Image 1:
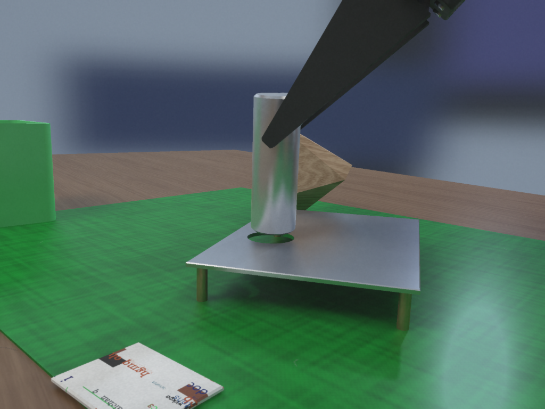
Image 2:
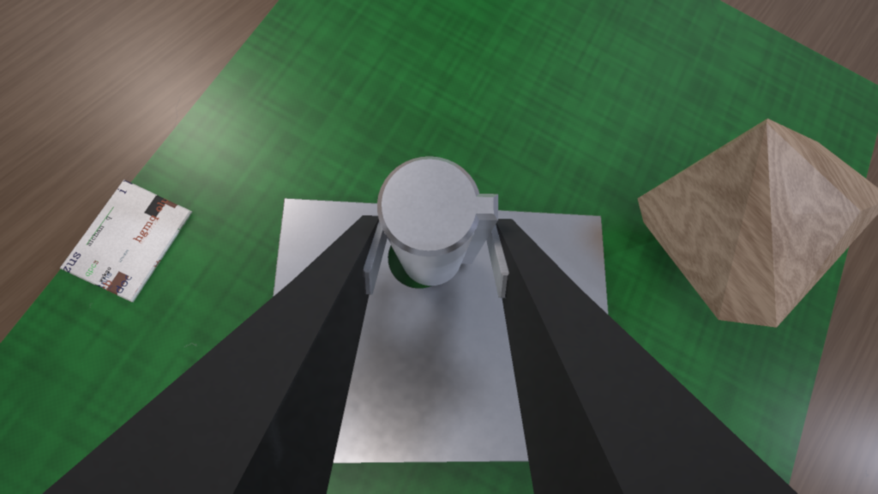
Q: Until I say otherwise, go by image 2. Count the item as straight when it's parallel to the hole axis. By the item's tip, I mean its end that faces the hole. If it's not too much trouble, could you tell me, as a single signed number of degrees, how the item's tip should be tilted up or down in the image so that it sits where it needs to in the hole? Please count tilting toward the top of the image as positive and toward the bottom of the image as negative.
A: -2°
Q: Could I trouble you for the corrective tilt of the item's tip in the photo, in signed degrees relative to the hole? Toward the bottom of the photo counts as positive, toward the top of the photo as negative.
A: +2°
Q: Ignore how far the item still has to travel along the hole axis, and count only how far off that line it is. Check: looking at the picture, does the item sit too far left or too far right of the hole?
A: Too far right
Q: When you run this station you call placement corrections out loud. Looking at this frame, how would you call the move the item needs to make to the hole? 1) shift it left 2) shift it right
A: 1
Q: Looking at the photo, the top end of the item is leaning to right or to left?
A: left
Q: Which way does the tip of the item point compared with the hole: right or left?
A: Right
